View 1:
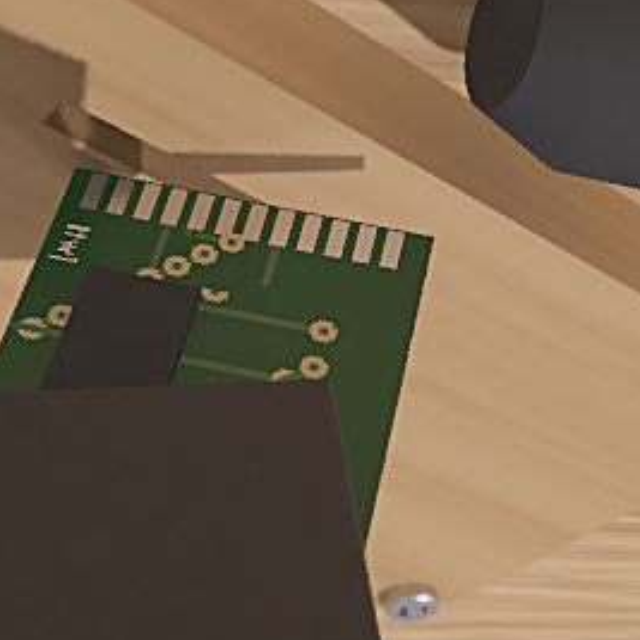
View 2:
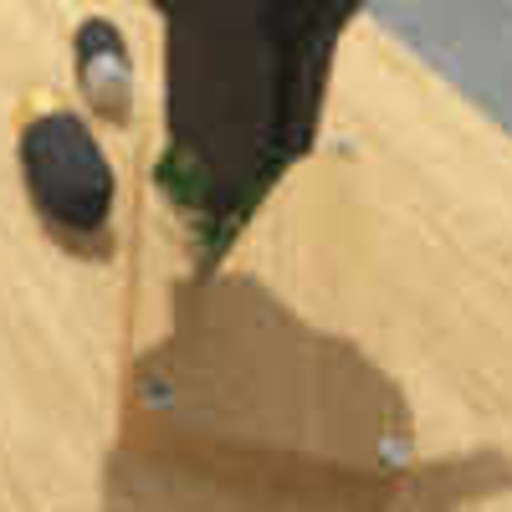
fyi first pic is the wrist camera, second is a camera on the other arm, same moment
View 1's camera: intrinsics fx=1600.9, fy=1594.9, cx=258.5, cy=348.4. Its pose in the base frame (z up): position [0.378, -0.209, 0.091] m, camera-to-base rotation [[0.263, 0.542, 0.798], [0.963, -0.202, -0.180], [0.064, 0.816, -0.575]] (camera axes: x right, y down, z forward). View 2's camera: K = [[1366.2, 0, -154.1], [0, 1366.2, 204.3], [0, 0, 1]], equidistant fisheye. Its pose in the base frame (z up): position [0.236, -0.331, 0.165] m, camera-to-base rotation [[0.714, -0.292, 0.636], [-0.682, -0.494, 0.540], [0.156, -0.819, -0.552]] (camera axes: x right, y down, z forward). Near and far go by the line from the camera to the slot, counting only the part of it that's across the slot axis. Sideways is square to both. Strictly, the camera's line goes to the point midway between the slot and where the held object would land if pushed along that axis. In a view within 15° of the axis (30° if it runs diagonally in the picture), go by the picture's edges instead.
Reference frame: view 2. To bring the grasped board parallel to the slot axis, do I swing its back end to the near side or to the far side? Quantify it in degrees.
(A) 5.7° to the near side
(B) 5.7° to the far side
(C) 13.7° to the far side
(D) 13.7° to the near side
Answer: C
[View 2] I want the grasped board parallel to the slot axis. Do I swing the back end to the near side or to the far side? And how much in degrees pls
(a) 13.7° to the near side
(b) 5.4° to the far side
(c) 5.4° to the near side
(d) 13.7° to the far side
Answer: d
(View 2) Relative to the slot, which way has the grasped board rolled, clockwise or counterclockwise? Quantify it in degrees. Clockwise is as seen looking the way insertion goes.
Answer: 38.9° counterclockwise
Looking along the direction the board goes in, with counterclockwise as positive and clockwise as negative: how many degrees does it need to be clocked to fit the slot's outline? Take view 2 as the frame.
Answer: -38.9°
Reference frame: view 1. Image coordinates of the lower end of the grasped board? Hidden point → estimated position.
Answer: (253, 207)
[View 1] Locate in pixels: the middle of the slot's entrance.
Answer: (206, 193)
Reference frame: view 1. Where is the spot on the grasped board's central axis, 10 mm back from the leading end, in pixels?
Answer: (220, 308)
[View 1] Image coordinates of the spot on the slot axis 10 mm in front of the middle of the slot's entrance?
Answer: (213, 298)
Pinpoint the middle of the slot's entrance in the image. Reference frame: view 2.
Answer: (194, 245)
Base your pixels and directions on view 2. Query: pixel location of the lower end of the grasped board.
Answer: (180, 224)
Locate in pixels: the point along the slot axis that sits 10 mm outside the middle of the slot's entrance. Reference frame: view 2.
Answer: (207, 207)
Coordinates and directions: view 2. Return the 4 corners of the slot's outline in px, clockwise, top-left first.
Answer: (187, 209), (200, 213), (200, 284), (187, 281)
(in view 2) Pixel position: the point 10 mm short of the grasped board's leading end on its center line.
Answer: (199, 194)
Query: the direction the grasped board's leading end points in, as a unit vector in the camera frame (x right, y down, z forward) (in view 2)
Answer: [-0.22, 0.61, 0.76]
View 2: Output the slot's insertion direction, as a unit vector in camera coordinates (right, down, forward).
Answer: [-0.16, 0.82, 0.55]
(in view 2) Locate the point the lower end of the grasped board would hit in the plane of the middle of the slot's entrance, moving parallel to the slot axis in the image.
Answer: (175, 239)
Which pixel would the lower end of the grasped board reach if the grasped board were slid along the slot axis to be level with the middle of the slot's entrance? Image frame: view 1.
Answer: (249, 166)
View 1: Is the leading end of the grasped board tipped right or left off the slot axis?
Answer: right
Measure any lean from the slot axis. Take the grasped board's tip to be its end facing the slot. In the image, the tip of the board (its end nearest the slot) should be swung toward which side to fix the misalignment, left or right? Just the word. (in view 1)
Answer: left
